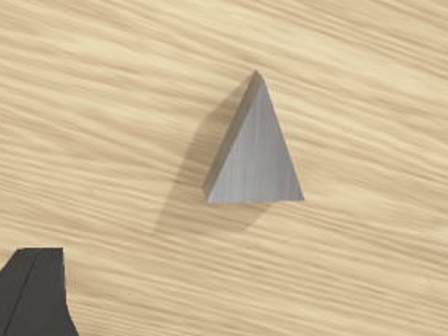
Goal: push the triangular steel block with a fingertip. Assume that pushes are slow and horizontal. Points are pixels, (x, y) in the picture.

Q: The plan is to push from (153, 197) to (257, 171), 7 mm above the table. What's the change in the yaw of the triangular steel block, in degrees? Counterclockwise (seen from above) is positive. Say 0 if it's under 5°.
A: 38
